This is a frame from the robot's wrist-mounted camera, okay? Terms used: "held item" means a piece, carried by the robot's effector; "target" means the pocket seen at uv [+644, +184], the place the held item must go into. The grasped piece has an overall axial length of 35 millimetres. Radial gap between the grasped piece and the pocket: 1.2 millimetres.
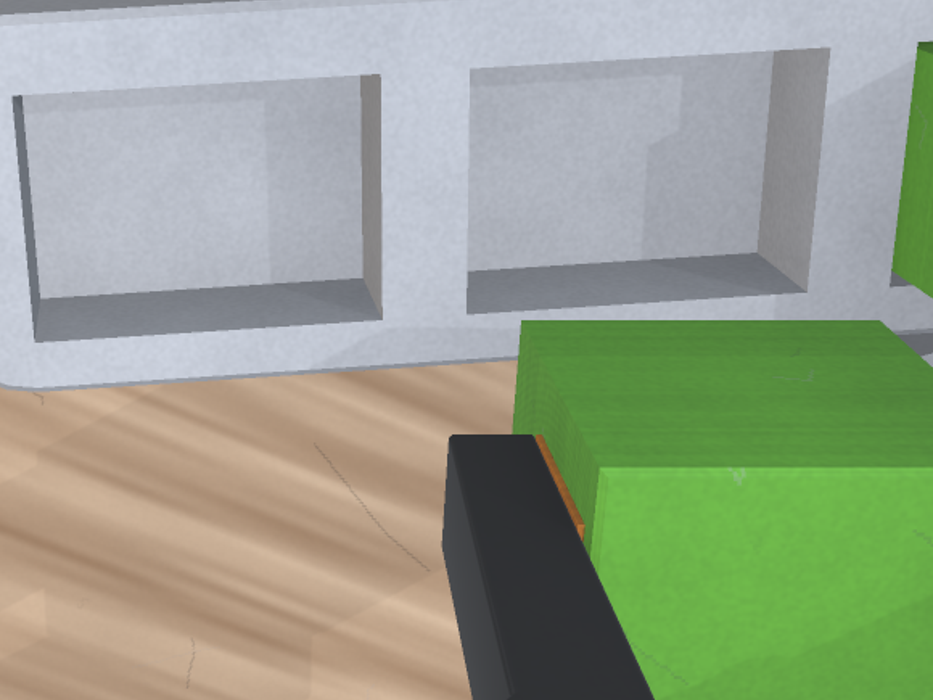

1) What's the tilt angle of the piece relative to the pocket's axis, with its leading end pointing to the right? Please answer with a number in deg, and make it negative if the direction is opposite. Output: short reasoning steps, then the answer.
Leading end at (684, 430)
30 mm back along its center line: (782, 575)
If it were straight, that would be at (800, 570)
The difference has a component of 17.6 px to the left
At about 10.53 px/mm, that's 17.6 / 10.53 = 1.7 mm
Its back end leans asin(1.7 / 30) = 3° that way, so its leading end points to the right
Answer: 3
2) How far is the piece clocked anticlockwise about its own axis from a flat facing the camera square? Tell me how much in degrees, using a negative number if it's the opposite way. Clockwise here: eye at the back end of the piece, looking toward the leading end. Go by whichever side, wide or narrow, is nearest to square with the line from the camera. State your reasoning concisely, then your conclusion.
Across its leading end, its midline runs from (516, 430) to (851, 430)
Square to the camera, that would run from (540, 516) to (834, 340)
So it's rolled about 36° clockwise
Answer: -36
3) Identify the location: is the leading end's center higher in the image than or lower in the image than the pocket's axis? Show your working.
Leading end at (684, 430), pocket at (644, 184)
Gap along the axis ≈ 15.3 mm
Pushed straight in, it lands at (638, 375)
Its miss has a component of 192.2 px toward the bottom of the picture
Scale that way ≈ 7.96 px/mm
Offset = 192.2 / 7.96 = 24.1 mm
Answer: Lower
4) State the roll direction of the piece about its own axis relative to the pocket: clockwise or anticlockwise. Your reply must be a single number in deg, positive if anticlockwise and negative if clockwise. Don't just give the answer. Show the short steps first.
Across its leading end, its midline runs from (516, 430) to (851, 430)
Matched to the pocket, that would run from (516, 437) to (852, 423)
So it's rolled about 3° clockwise
Answer: -3
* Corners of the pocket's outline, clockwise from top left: (469, 68), (830, 47), (807, 292), (466, 314)
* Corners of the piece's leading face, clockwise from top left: (525, 323), (869, 323), (834, 531), (508, 531)
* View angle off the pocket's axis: 25 deg
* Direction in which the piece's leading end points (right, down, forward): [0.00, -0.35, 0.94]
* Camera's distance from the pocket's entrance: 18.0 cm
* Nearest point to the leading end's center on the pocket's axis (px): (692, 224)
